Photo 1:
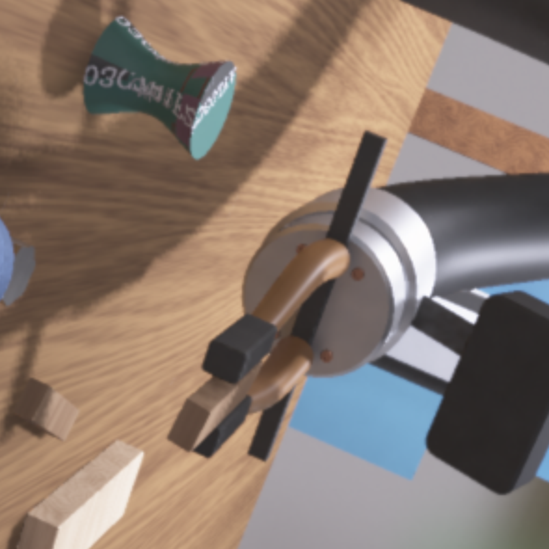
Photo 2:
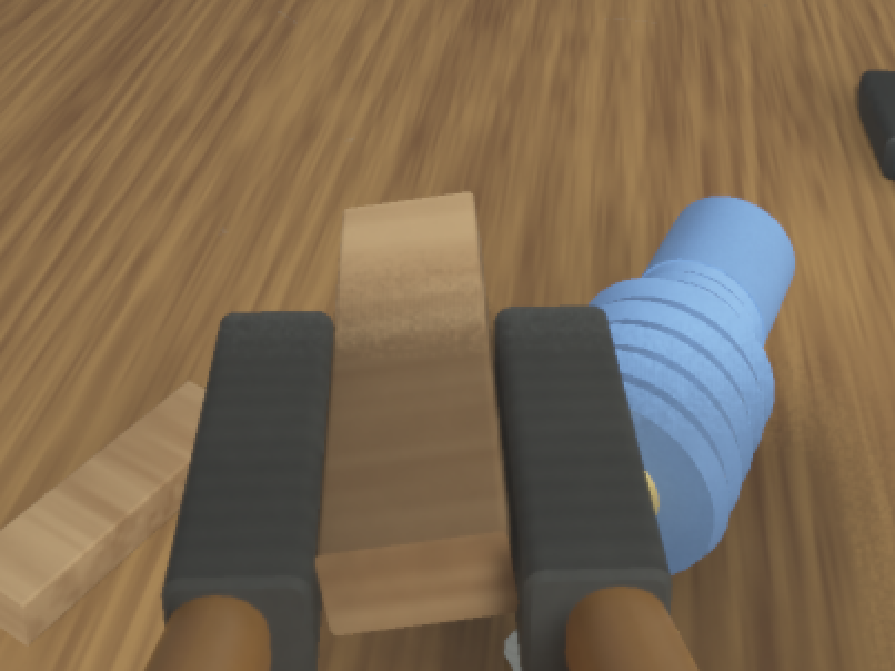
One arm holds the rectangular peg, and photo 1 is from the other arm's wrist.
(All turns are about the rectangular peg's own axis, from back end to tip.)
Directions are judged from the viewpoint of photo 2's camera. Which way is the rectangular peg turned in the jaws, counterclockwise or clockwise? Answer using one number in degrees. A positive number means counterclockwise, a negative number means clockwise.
8
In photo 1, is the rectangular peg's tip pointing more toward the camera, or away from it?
Toward
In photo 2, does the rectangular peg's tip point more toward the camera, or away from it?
Away
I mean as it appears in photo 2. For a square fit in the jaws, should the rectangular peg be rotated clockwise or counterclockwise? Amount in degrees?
Clockwise, 8°
